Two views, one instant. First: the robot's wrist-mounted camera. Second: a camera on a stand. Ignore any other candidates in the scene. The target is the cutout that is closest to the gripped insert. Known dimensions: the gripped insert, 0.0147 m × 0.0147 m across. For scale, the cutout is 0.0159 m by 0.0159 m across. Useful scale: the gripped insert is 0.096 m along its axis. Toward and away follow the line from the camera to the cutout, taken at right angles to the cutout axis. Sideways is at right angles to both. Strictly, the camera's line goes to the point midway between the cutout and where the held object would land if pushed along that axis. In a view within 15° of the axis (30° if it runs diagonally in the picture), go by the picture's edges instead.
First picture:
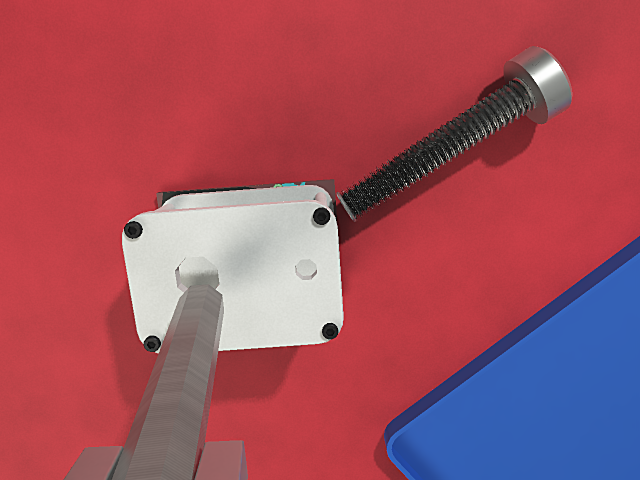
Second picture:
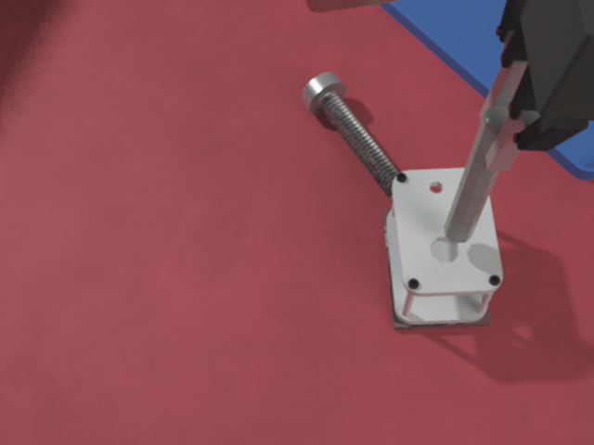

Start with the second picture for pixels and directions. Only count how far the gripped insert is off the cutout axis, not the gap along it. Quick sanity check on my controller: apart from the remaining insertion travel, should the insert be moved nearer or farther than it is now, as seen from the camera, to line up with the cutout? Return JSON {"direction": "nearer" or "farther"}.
{"direction": "nearer"}
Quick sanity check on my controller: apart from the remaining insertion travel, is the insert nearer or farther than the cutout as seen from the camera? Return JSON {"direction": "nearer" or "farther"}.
{"direction": "farther"}
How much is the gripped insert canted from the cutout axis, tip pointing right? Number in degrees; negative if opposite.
-1
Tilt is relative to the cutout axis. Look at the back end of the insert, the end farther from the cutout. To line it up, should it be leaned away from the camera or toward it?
Toward it
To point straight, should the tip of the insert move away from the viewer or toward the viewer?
away
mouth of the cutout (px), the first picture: (197, 277)
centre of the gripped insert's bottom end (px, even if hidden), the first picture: (202, 303)
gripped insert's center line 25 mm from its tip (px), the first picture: (193, 337)
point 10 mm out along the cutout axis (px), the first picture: (190, 286)
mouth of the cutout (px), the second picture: (444, 249)
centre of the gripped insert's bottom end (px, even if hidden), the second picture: (457, 232)
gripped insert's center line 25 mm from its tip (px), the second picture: (467, 206)
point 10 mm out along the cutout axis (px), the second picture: (447, 241)
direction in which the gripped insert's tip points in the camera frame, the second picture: [-0.04, 0.56, 0.83]
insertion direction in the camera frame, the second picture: [0.02, 0.46, 0.89]
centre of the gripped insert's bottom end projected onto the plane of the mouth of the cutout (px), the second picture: (453, 242)
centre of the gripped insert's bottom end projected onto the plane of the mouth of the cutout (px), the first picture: (209, 291)
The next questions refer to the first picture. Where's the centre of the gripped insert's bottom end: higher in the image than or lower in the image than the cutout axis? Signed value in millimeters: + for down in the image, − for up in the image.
+5.4
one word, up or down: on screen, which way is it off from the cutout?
down
